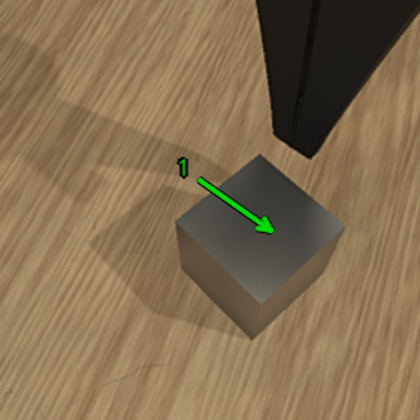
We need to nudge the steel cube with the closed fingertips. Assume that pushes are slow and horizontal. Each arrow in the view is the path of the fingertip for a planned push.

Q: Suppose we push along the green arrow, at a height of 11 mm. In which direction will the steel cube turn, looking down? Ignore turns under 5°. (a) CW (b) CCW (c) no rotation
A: a
